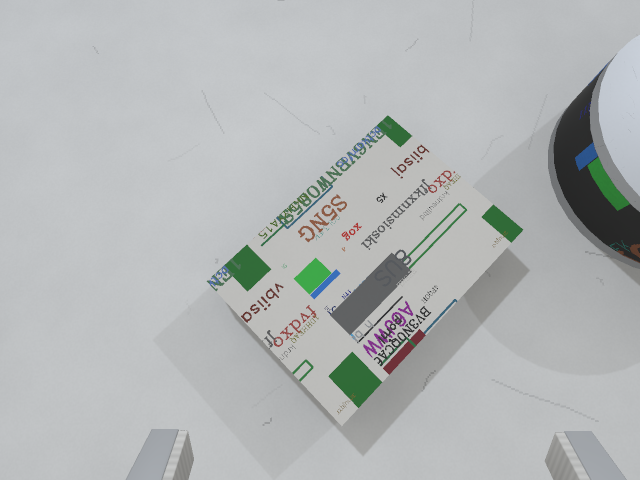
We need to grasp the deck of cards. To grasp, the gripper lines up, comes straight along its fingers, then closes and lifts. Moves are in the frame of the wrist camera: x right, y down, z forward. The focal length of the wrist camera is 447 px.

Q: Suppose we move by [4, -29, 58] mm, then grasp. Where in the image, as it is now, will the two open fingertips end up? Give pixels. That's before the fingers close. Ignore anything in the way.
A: [249, 286] and [475, 286]

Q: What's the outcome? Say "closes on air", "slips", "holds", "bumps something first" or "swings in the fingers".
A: bumps something first

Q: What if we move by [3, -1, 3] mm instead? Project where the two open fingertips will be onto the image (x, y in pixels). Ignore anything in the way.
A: [208, 432] and [555, 434]

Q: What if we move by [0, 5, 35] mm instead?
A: [225, 408] and [488, 409]

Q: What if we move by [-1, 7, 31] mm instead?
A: [220, 418] and [492, 420]

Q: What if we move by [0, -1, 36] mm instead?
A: [224, 388] and [487, 389]
